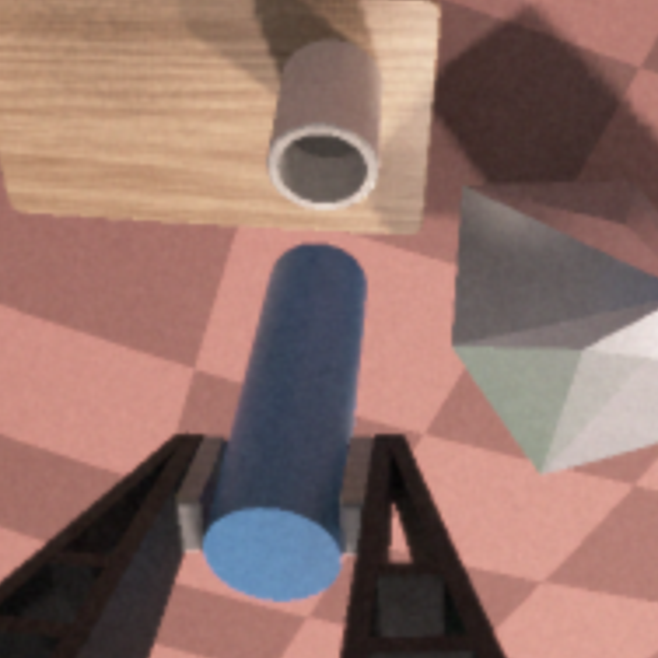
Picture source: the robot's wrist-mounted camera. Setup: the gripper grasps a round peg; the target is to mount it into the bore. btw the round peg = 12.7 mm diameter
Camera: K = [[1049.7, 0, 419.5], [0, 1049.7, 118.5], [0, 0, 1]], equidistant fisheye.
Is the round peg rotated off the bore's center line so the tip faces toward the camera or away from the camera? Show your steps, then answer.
If it were straight, the round peg would be seen about 46° from end-on
It's seen about 33° from end-on
Its back end leans 46 - 33 = 13° toward the camera, so its tip points away from the camera
Answer: away

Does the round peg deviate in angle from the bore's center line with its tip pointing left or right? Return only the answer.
right
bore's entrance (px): (322, 169)
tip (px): (318, 285)
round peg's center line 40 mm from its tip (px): (280, 503)
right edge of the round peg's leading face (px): (367, 291)
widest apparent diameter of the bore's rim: 90 px
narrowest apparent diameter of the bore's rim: 69 px
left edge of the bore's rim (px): (277, 164)
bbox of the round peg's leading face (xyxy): [269, 242, 367, 326]
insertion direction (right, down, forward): [0.00, -0.60, 0.80]
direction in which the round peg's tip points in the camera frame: [0.01, -0.39, 0.92]
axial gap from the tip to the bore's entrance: 23.4 mm
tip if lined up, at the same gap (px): (309, 286)
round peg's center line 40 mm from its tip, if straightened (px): (293, 561)
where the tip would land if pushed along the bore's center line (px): (330, 168)
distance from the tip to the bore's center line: 1.2 mm
